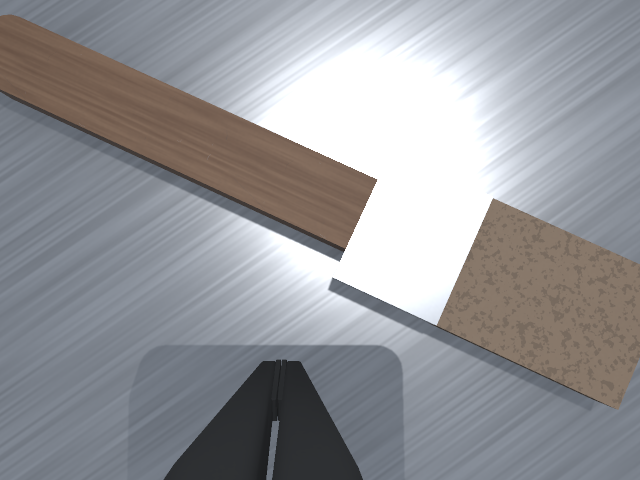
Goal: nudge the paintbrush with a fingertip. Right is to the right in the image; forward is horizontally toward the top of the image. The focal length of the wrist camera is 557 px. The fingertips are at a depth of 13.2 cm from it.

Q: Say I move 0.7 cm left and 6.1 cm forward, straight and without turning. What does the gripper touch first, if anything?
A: The paintbrush
